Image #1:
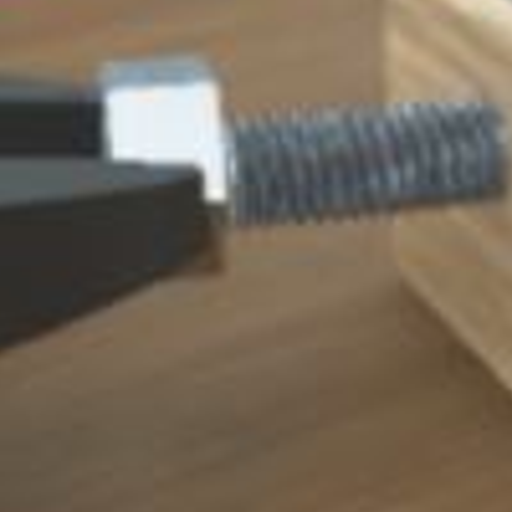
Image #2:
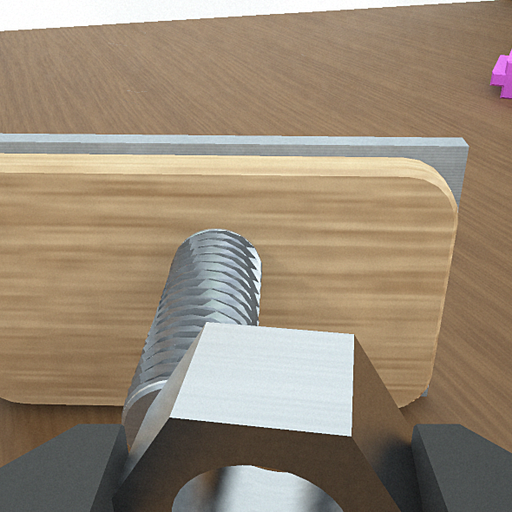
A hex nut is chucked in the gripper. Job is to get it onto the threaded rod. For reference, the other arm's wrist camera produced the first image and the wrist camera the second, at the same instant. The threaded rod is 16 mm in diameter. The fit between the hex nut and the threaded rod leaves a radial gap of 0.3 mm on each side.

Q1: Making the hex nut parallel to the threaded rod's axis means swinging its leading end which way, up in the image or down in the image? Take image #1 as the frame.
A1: up
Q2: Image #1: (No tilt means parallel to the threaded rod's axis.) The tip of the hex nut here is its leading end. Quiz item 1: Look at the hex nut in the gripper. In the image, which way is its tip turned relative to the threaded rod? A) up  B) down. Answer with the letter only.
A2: B
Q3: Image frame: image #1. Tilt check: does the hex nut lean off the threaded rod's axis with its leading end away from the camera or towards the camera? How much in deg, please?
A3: 6.1° towards
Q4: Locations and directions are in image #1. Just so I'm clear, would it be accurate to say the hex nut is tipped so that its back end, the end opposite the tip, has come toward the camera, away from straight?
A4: No
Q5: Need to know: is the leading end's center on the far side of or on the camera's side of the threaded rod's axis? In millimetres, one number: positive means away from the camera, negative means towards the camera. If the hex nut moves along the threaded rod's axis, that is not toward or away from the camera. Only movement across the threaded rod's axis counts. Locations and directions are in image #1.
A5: -12
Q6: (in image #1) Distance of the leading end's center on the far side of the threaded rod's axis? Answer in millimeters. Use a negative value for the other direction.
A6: -12
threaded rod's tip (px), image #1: (218, 177)
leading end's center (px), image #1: (213, 164)
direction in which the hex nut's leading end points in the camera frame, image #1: [0.99, -0.07, 0.07]
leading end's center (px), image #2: (278, 420)
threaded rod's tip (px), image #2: (184, 433)
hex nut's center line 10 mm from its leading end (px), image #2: (265, 496)
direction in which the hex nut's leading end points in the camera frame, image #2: [0.14, -0.49, 0.86]
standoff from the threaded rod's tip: 3 mm
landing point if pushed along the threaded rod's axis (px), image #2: (279, 400)
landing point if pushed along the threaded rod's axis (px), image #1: (236, 162)
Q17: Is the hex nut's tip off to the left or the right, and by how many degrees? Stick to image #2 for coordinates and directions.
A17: The right, 6.2°
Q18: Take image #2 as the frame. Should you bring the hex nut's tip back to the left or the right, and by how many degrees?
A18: The left, 6.2°
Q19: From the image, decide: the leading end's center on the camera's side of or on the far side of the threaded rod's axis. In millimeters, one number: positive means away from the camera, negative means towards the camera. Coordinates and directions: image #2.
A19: -7
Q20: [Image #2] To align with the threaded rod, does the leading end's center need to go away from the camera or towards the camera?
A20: away
